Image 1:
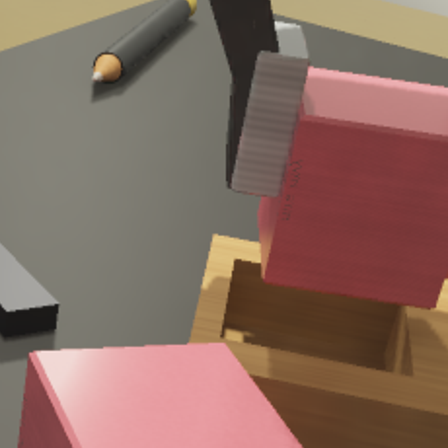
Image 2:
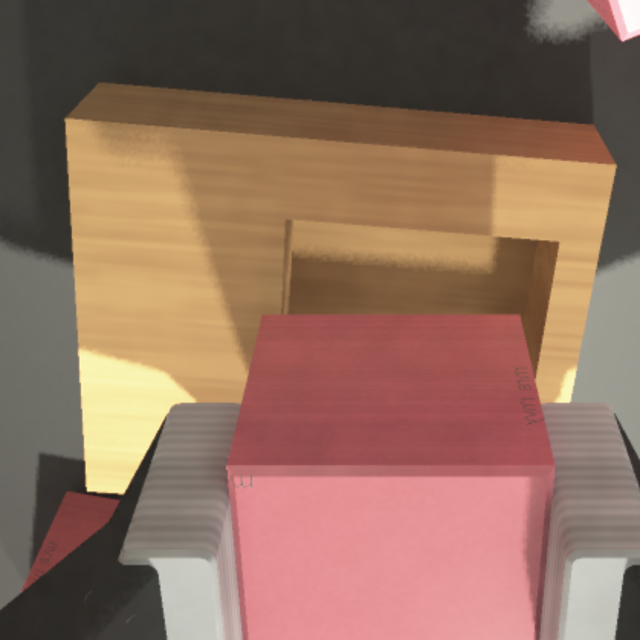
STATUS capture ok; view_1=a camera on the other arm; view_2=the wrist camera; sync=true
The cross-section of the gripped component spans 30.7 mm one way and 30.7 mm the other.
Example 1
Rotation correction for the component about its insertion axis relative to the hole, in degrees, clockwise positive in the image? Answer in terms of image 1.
+5

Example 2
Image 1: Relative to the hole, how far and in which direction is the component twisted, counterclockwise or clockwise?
It's twisted 5° counterclockwise.

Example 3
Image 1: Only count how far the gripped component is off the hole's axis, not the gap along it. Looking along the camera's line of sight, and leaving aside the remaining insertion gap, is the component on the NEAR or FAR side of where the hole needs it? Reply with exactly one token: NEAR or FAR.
FAR

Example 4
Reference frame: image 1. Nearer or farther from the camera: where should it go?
nearer

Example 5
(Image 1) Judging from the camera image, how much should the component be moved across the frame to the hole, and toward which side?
2 mm toward the left

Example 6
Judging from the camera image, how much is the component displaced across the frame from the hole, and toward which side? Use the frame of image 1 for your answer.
2 mm toward the right

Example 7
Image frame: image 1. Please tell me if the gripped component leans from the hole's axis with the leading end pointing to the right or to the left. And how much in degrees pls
0°
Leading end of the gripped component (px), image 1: (339, 261)
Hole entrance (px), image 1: (317, 313)
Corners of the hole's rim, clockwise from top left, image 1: (234, 258), (403, 291), (414, 377), (220, 337)
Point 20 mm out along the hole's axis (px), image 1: (343, 216)
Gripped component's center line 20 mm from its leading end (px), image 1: (366, 161)
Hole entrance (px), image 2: (410, 350)
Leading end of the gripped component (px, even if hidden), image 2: (391, 419)
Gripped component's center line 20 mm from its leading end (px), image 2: (391, 522)
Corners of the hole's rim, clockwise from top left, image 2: (285, 219), (559, 241), (520, 465), (275, 447)
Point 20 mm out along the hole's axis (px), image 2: (412, 436)
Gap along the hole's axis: 9 mm
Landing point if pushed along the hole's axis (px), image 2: (391, 382)
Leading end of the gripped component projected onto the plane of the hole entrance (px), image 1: (328, 303)
